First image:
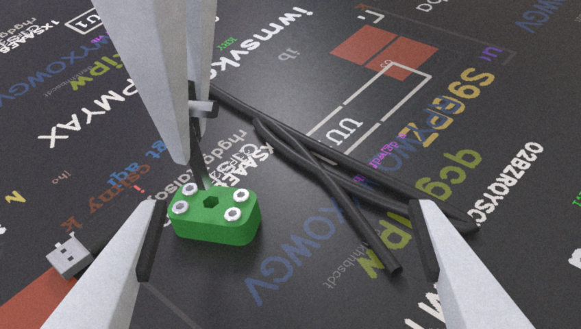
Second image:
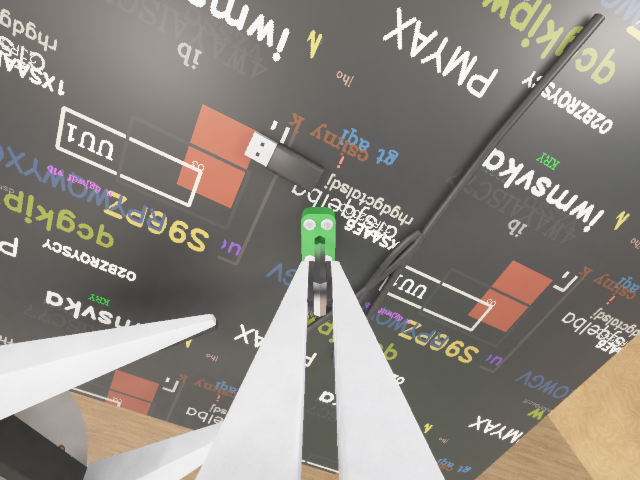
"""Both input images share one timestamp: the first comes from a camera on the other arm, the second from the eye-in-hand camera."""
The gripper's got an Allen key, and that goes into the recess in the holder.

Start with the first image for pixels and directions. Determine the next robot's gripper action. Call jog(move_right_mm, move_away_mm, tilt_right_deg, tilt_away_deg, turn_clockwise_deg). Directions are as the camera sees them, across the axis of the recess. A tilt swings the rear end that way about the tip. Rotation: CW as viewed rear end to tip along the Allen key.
jog(0.1, -0.1, 0, 0, 0)
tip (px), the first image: (205, 185)
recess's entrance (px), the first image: (210, 202)
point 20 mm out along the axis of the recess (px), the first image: (197, 162)
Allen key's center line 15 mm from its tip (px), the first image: (194, 154)
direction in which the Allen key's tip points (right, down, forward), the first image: [0.13, 0.71, 0.69]
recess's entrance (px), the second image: (319, 241)
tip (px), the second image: (319, 247)
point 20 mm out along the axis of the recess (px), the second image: (319, 258)
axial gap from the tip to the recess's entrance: 9 mm
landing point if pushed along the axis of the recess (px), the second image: (319, 240)
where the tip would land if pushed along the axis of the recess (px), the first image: (210, 202)
